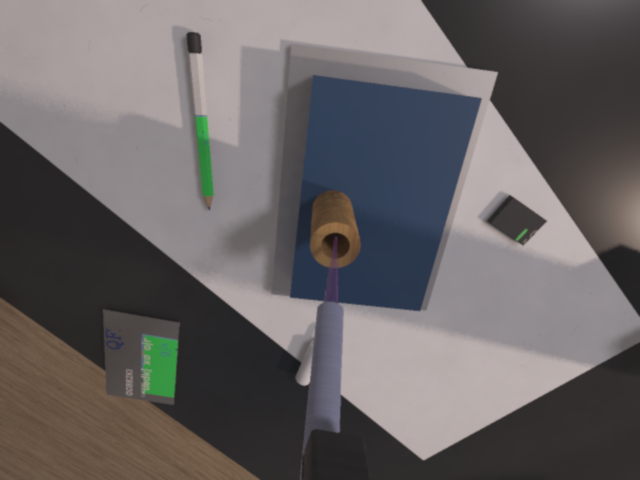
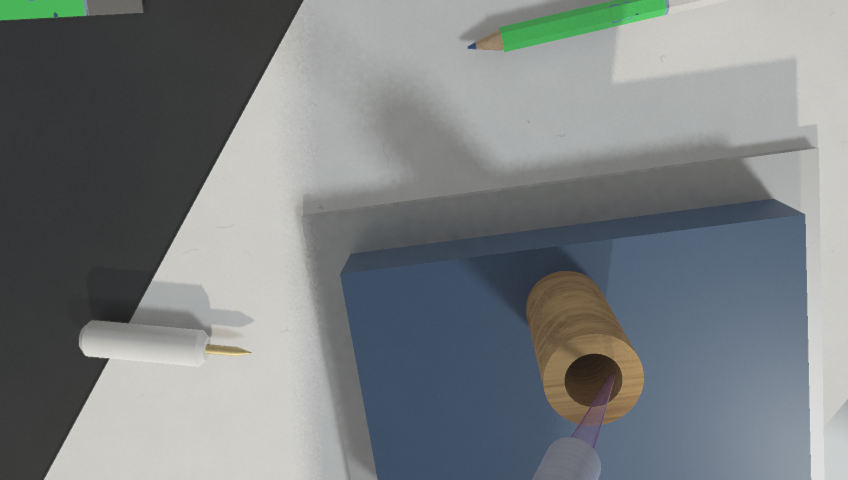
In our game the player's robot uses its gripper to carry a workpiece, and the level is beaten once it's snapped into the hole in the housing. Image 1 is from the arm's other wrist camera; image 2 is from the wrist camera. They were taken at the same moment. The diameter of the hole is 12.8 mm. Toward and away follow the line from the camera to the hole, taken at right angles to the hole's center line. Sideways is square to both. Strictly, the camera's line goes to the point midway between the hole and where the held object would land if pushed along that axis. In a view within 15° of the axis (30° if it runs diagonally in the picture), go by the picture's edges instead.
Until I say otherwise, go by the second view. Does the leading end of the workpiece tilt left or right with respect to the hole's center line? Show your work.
Leading end at (612, 376)
30 mm back along its center line: (582, 443)
If it were straight, that would be at (644, 447)
The difference has a component of 56.3 px left
At about 5.51 px/mm, that's 56.3 / 5.51 = 10.2 mm
Its back end leans asin(10.2 / 30) = 20° that way, so its leading end points right
Answer: right

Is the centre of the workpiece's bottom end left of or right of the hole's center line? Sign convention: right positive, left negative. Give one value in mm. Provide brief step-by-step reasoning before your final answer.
Leading end at (612, 376), hole at (593, 380)
Gap along the axis ≈ 0.3 mm
Pushed straight in, it lands at (612, 376)
Its miss has a component of 19.2 px right
Scale that way ≈ 4.58 px/mm
Offset = 19.2 / 4.58 = 4.2 mm
Answer: 4.2
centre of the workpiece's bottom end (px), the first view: (335, 237)
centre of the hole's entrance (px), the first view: (335, 245)
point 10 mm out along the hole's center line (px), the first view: (336, 256)
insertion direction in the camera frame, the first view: [0.00, -0.42, 0.91]
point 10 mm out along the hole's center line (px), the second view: (601, 401)
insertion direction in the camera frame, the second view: [0.04, -0.25, 0.97]
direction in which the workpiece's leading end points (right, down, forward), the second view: [0.40, -0.25, 0.88]
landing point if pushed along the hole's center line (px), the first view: (335, 237)
